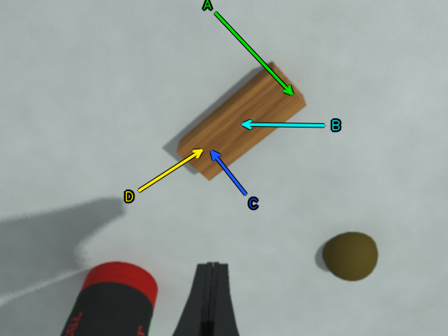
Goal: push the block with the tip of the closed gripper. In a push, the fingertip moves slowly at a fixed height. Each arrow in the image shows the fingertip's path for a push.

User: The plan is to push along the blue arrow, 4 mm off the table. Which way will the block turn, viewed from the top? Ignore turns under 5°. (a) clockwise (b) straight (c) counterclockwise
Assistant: a
